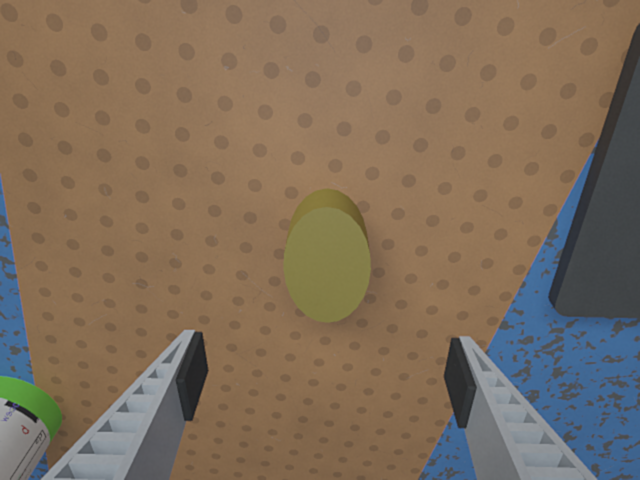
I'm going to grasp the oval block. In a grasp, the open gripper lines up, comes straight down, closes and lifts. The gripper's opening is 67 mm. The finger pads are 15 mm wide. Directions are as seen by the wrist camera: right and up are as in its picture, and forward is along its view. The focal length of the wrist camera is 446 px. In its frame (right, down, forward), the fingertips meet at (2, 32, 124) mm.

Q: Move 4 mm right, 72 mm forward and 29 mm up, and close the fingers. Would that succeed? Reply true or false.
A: false

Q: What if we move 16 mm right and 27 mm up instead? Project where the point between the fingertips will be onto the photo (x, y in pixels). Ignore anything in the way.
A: (384, 258)

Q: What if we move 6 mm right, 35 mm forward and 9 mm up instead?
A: (340, 302)

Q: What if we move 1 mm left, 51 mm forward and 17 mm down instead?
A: (322, 362)

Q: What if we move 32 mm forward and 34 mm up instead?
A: (324, 232)
